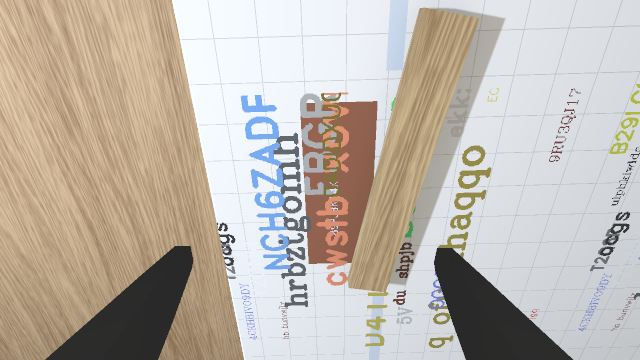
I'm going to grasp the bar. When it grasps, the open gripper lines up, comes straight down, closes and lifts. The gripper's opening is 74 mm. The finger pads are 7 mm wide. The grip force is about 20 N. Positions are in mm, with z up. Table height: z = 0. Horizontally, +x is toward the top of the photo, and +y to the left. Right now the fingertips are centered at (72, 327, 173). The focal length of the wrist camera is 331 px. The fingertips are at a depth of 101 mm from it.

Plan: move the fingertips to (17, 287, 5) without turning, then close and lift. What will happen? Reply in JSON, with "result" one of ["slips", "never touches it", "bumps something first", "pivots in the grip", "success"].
{"result": "bumps something first"}

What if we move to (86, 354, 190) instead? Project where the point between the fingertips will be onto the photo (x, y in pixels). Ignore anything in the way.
(202, 254)

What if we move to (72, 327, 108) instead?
(315, 165)

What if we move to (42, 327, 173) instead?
(315, 322)

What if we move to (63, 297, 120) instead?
(379, 193)

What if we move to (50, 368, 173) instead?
(192, 306)

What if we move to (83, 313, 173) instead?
(363, 222)

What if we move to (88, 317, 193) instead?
(357, 252)
